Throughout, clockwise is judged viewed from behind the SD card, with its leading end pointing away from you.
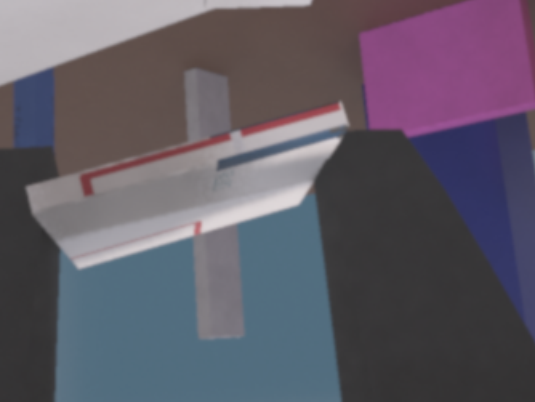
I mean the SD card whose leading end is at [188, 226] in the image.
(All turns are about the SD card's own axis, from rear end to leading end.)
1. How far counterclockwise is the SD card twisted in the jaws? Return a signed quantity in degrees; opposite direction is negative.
13.0
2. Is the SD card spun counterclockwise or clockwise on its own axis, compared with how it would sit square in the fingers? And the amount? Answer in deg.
Counterclockwise, 13.0 degrees
